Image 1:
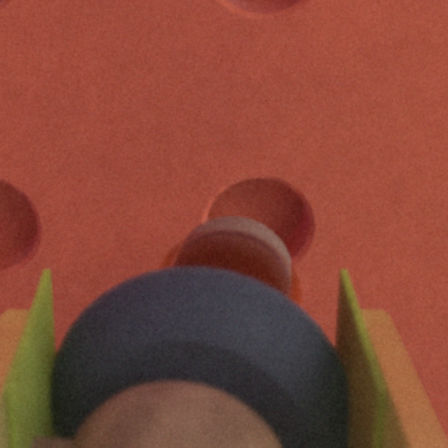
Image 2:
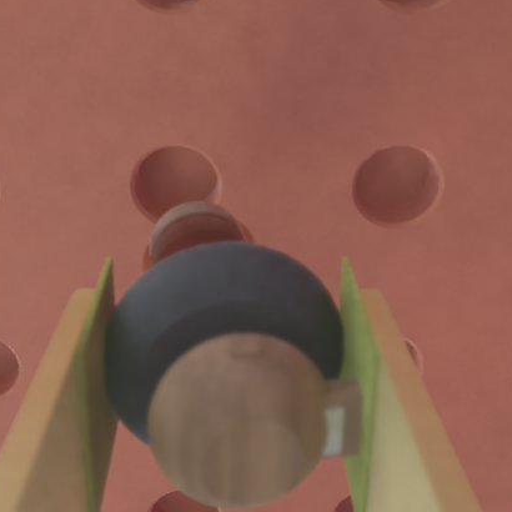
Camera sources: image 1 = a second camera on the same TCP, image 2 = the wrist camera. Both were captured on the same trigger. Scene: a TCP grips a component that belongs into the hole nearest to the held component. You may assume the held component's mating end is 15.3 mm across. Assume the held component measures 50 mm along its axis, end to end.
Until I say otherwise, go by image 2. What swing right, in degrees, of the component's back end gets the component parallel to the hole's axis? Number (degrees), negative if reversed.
-9

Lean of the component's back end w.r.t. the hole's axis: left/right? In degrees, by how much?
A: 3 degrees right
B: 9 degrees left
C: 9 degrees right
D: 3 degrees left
C

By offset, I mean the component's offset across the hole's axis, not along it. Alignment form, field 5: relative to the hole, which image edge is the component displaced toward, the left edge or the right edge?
Right edge

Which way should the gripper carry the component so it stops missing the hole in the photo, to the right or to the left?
It should carry it to the left.

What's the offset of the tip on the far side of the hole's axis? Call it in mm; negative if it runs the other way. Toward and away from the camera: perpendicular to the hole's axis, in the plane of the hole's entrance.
2.0

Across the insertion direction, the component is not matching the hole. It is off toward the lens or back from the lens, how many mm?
Back from the lens, 2.0 mm.
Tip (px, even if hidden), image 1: (234, 266)
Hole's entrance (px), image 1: (258, 228)
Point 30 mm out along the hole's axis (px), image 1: (274, 335)
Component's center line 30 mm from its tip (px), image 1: (200, 400)
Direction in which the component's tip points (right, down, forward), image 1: [0.16, -0.33, 0.93]
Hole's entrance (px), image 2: (176, 186)
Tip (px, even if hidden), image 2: (195, 241)
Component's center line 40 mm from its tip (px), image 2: (235, 400)
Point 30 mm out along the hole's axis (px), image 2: (162, 265)
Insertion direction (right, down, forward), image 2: [0.00, -0.34, 0.94]
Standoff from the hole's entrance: 17.1 mm
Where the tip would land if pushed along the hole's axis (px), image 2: (199, 199)
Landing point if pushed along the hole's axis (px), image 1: (230, 212)
